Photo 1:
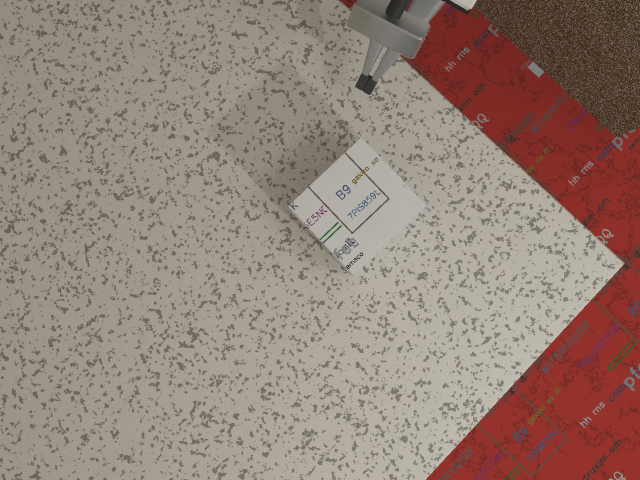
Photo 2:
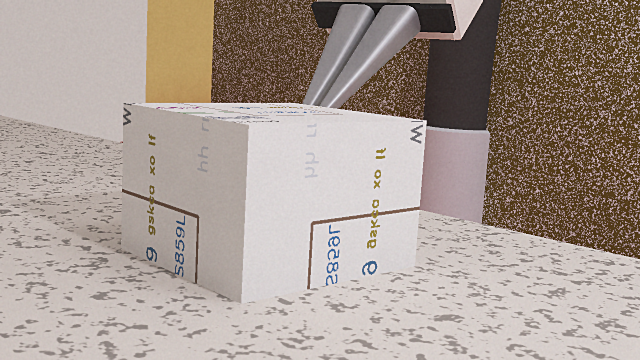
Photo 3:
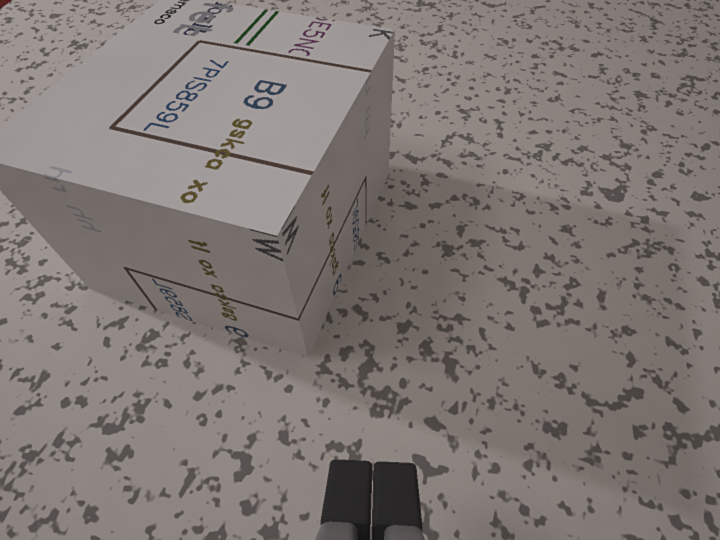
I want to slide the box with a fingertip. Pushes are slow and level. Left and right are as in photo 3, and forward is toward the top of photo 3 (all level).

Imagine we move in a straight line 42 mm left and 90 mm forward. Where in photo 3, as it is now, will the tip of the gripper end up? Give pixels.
(238, 178)

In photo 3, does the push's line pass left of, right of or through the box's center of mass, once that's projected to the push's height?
Through it

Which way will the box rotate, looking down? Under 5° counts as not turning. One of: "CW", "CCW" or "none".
none

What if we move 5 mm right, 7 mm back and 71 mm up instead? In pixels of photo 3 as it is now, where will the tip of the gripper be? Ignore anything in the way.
(454, 373)

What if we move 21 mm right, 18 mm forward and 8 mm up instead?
(467, 380)

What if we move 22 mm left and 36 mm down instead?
(291, 504)

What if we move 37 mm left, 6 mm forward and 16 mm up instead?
(180, 425)

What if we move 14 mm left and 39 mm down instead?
(320, 506)

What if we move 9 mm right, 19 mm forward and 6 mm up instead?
(411, 375)
